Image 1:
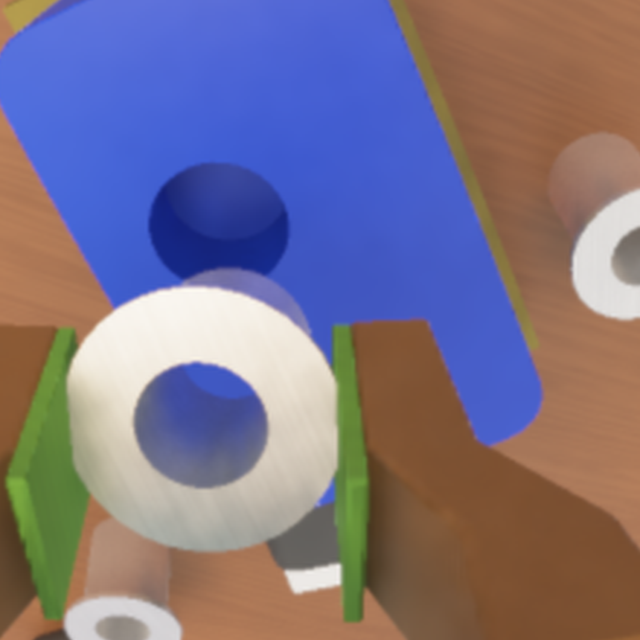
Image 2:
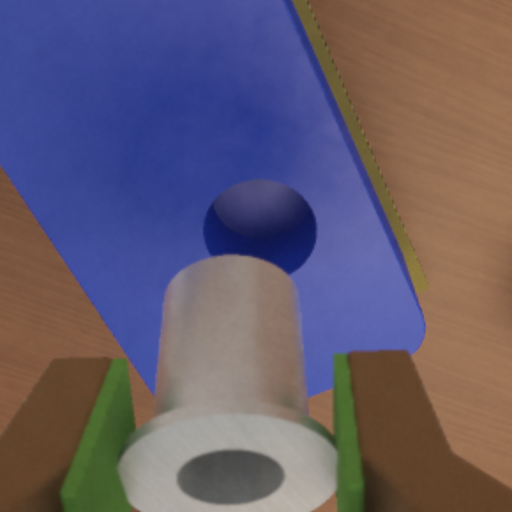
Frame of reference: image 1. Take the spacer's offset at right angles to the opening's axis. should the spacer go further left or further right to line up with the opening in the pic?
further left

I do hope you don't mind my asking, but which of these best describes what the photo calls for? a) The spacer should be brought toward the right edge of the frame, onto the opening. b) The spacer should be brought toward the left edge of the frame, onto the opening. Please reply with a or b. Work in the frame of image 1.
b

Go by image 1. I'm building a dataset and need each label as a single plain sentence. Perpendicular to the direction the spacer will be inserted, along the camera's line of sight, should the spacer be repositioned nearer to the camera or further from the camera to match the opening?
It should be repositioned nearer to the camera.

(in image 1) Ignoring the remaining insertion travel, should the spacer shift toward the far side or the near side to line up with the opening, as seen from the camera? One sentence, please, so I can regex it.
It should shift toward the near side.

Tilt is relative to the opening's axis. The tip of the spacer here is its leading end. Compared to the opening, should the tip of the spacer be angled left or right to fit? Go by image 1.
Left.

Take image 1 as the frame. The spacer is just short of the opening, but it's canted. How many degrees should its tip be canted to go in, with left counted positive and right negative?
+5°

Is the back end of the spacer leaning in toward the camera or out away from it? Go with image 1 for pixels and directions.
toward

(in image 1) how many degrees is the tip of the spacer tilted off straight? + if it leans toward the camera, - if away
-16°

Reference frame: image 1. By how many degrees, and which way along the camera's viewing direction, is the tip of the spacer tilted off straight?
16° away from the camera
